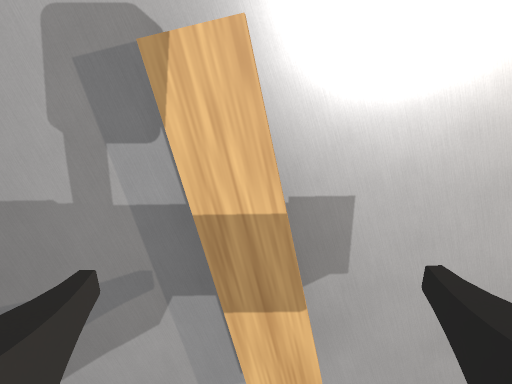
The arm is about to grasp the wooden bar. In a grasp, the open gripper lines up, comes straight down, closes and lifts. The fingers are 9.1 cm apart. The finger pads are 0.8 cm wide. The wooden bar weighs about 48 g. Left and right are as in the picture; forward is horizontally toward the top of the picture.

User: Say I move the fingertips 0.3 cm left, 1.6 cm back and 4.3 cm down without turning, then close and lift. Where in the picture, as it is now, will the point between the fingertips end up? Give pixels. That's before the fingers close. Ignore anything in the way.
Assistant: (251, 247)

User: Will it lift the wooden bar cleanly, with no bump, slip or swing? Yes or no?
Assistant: Yes

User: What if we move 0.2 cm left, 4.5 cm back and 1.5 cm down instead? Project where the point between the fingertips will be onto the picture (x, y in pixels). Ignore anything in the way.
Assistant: (252, 356)

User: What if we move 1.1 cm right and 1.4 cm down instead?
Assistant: (293, 251)
